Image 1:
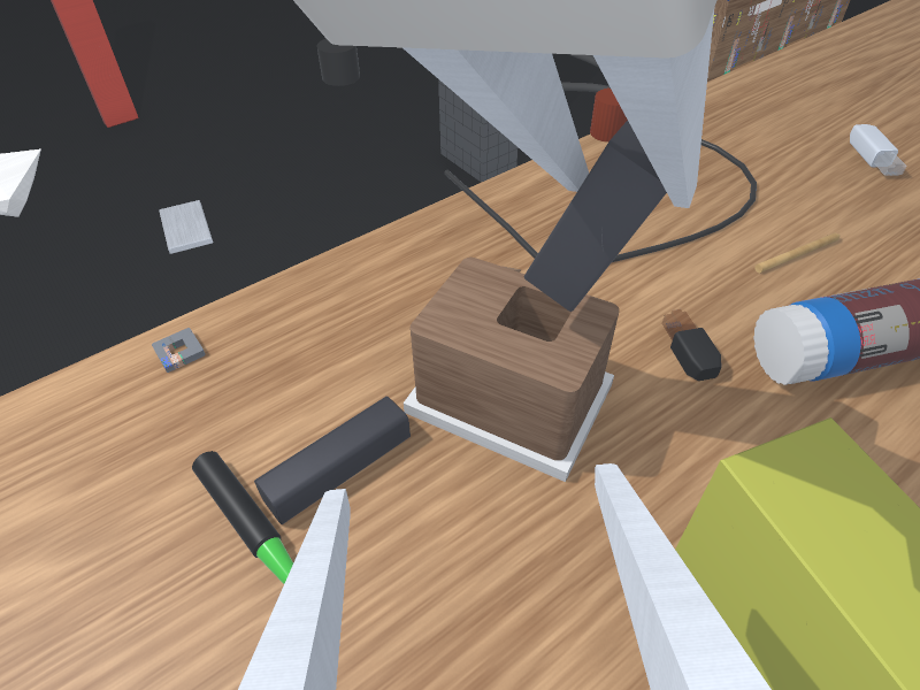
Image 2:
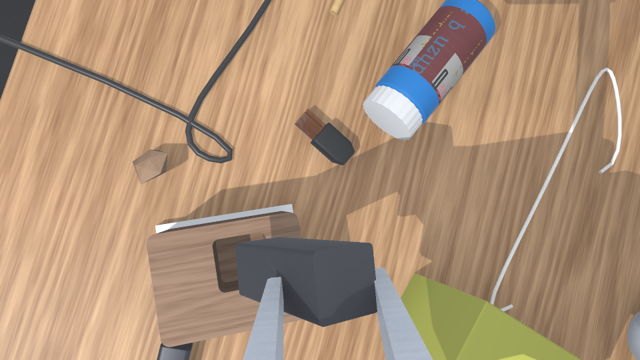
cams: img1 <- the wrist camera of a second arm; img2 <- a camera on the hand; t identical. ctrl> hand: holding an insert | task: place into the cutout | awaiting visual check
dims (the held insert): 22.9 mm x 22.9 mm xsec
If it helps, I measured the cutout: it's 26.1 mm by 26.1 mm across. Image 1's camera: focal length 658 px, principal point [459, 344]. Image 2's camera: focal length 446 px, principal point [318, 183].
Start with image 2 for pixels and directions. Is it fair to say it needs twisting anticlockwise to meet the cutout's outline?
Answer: Yes
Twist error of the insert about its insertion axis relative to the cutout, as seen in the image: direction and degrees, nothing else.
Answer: clockwise 4°
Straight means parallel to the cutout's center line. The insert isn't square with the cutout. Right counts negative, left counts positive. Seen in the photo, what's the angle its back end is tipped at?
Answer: -21°
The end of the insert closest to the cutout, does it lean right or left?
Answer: It leans left.
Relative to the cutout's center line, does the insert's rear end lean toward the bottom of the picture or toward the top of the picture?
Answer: up
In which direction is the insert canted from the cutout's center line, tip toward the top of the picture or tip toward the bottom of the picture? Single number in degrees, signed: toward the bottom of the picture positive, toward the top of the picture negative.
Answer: 2
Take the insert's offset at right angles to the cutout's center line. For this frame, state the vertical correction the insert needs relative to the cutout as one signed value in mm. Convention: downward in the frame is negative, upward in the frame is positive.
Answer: -1.2 mm
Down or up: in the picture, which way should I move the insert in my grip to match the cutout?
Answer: down
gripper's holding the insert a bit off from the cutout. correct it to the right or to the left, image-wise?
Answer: to the left
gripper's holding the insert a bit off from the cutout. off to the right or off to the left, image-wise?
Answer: to the right
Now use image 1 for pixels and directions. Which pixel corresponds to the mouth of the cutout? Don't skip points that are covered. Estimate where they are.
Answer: [535, 312]
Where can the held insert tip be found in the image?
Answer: [560, 277]
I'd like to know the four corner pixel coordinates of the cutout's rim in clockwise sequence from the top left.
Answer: [520, 284], [576, 303], [553, 343], [494, 322]
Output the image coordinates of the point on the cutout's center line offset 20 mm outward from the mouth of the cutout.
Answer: [539, 276]
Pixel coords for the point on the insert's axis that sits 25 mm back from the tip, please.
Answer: [589, 236]
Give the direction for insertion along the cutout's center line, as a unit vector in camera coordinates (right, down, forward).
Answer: [0.01, 0.68, 0.73]
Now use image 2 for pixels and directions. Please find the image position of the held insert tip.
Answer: [261, 265]
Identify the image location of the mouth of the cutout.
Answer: [242, 262]
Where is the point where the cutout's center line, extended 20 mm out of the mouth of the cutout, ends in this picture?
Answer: [242, 267]
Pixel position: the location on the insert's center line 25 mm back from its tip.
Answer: [286, 270]
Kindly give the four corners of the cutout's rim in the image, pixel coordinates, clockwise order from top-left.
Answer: [211, 240], [264, 231], [272, 283], [219, 293]
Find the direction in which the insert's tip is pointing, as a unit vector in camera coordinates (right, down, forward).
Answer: [-0.51, 0.07, 0.86]
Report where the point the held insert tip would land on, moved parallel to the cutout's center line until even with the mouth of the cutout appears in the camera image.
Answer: [259, 259]
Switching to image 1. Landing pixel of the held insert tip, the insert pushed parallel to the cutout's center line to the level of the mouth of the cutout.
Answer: [554, 319]
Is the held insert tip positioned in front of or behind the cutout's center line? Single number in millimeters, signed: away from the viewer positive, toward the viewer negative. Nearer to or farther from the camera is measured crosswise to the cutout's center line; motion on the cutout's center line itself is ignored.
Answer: -2.7
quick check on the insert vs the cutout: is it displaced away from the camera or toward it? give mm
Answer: toward the camera, 2.7 mm
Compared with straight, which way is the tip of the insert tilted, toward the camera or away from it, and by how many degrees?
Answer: Away from the camera, 8°
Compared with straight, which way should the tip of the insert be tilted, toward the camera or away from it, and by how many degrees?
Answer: Toward the camera, 8°
